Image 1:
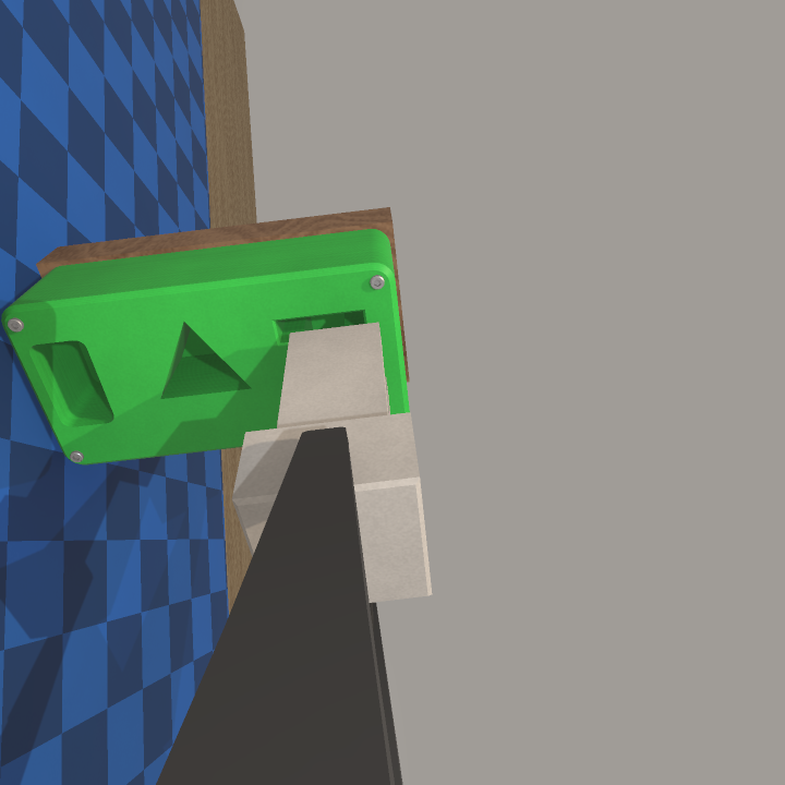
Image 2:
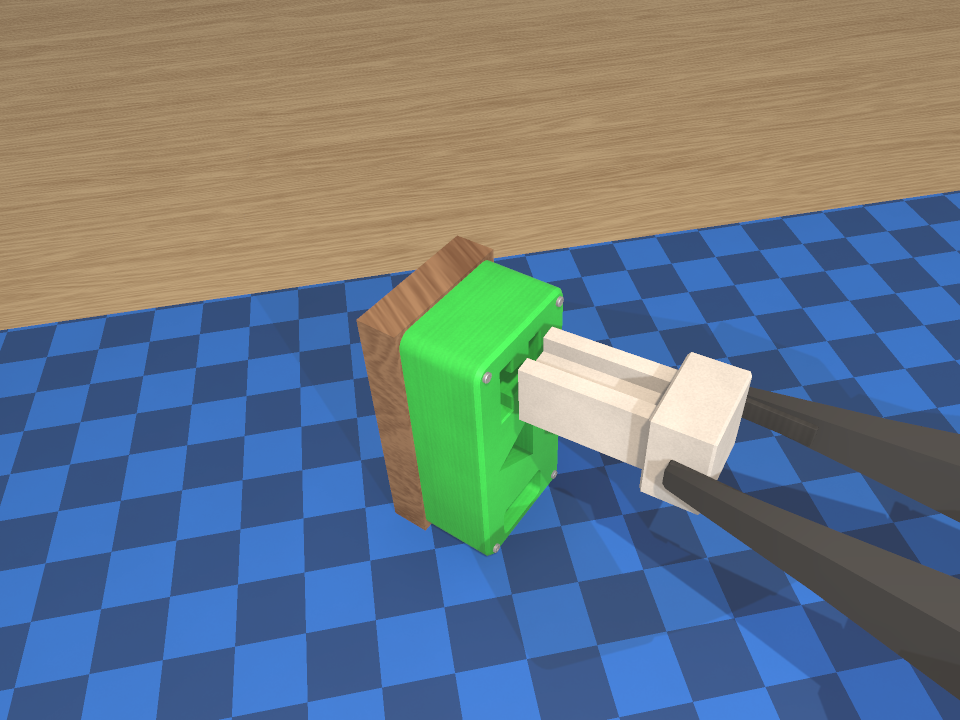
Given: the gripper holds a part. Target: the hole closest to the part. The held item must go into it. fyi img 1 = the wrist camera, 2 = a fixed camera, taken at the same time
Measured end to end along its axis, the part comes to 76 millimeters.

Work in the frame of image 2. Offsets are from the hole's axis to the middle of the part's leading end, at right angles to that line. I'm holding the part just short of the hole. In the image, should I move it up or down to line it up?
down
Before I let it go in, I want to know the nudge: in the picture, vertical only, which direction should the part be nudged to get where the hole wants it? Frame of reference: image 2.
Down
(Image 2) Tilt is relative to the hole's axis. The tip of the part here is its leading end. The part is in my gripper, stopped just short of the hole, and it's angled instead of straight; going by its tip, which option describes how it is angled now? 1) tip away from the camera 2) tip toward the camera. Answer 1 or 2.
2
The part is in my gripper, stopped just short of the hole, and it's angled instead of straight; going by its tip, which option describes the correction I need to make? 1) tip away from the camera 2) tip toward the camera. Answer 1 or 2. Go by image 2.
1
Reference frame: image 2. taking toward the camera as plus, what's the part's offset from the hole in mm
+3.5 mm
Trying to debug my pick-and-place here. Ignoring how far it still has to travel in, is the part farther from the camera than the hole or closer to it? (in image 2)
Closer
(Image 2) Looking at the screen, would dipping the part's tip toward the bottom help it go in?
No
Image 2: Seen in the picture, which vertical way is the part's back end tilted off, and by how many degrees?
Up, 3°
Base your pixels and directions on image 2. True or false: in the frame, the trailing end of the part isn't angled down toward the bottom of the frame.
True
